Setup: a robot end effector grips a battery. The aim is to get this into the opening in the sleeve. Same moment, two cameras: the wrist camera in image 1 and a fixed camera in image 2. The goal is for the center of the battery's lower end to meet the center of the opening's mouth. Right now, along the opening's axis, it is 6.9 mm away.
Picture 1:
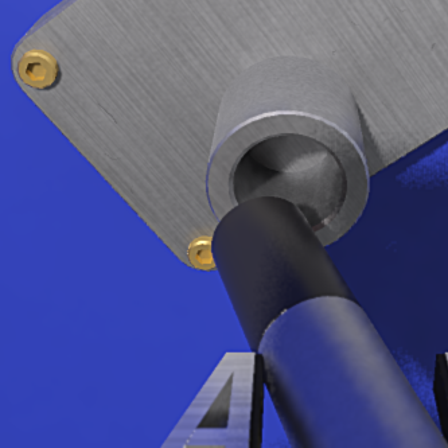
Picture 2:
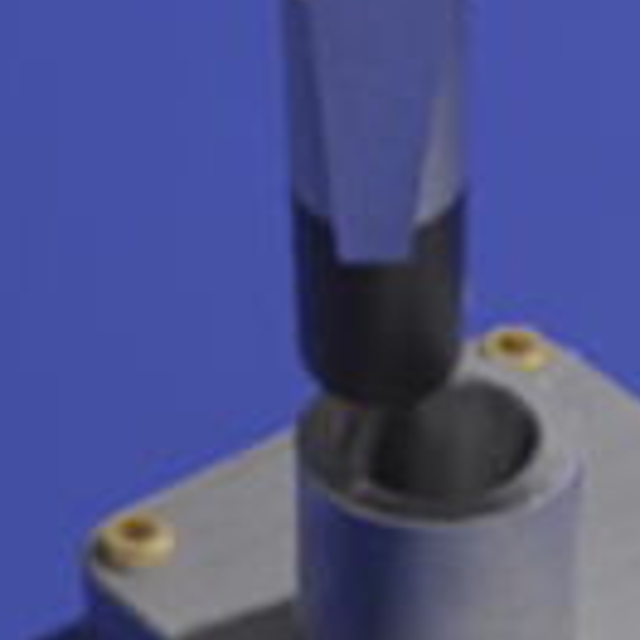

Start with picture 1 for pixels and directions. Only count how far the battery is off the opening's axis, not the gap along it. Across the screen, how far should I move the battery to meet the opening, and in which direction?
4 mm to the right
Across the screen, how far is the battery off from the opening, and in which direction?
4 mm to the left
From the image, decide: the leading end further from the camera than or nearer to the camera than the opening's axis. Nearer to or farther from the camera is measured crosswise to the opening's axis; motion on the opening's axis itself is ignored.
further
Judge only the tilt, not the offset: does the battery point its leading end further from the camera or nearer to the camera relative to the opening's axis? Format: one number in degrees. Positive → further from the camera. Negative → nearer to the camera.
-1
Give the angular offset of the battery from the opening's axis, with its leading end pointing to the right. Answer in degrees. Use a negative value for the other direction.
-18
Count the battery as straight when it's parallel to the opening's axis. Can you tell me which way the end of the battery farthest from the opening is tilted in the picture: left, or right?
Right
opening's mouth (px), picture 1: (287, 187)
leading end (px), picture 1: (259, 238)
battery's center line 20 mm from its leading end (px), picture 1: (303, 324)
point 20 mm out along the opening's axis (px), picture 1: (286, 262)
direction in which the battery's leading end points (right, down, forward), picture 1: [-0.33, -0.42, 0.85]
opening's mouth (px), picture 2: (438, 434)
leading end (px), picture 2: (381, 340)
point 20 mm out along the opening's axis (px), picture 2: (440, 237)
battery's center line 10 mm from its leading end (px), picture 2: (379, 268)
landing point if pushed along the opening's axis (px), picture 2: (381, 407)
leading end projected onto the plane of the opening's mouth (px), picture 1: (261, 214)
